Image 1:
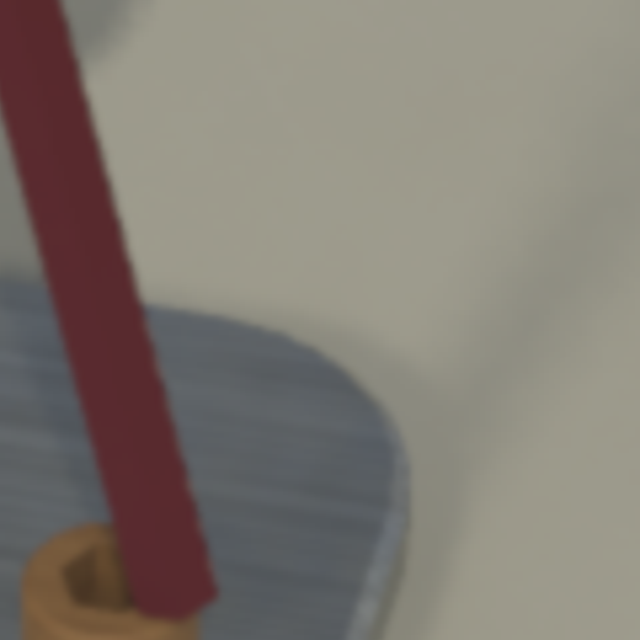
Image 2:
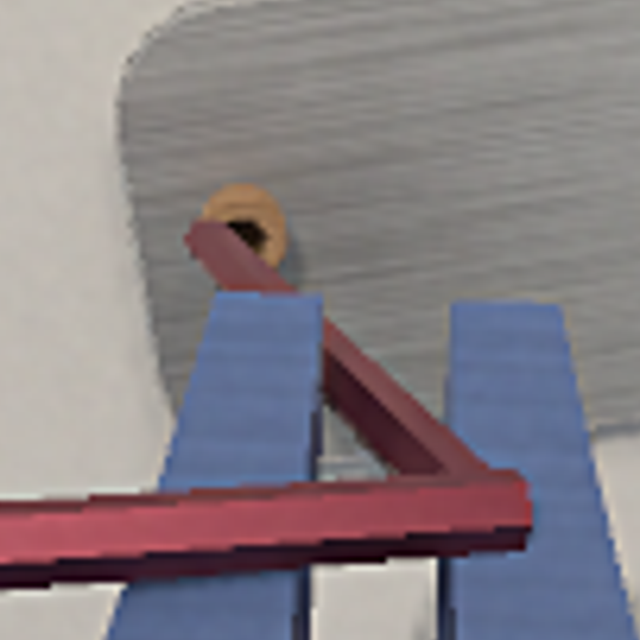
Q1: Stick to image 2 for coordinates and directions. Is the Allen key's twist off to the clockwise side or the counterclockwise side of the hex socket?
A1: clockwise
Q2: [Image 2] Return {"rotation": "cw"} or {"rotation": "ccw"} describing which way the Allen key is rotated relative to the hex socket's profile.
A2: {"rotation": "cw"}
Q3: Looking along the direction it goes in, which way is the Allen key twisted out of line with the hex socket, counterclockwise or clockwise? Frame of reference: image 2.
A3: It's twisted 9° clockwise out of line.
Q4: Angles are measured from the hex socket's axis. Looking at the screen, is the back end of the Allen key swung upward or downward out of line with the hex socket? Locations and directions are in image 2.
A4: upward
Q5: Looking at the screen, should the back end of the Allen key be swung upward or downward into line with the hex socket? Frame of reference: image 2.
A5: downward
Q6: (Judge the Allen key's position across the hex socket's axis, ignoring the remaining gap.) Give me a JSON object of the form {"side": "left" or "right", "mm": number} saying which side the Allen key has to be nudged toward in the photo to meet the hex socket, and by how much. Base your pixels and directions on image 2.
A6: {"side": "right", "mm": 3.5}
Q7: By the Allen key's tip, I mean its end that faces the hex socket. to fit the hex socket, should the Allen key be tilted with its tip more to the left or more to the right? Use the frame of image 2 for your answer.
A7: right
